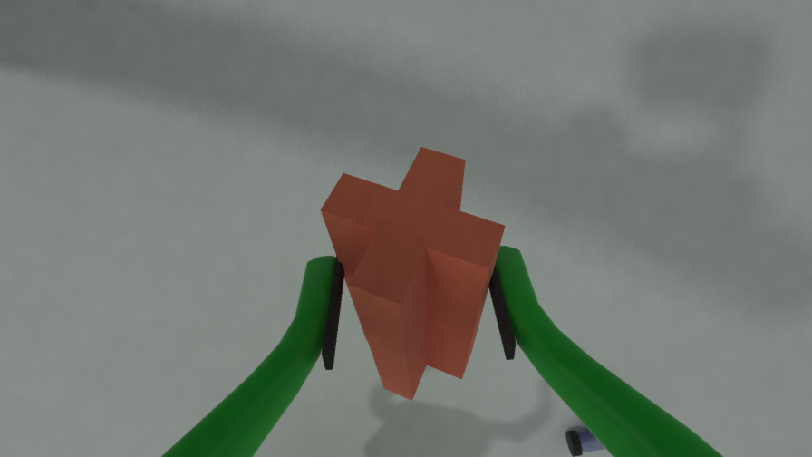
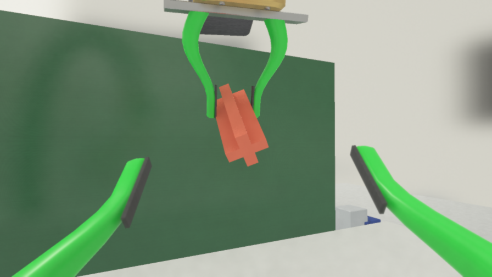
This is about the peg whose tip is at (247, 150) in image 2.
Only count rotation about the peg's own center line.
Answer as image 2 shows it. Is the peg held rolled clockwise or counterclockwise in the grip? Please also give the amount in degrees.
25.6° counterclockwise

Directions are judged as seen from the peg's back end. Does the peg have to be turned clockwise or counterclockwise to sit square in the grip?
Counterclockwise

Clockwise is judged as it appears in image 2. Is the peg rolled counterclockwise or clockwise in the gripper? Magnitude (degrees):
25.6° counterclockwise
